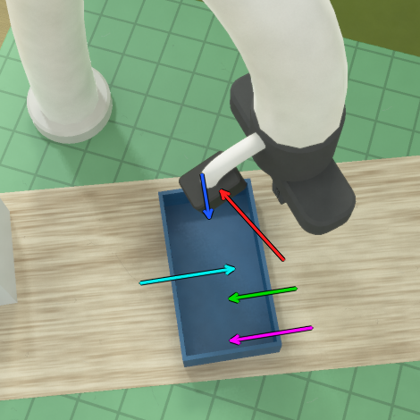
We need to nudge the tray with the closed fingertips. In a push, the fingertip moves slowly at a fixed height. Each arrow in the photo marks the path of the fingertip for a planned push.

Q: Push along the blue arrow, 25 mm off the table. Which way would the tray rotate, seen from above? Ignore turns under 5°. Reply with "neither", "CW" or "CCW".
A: neither
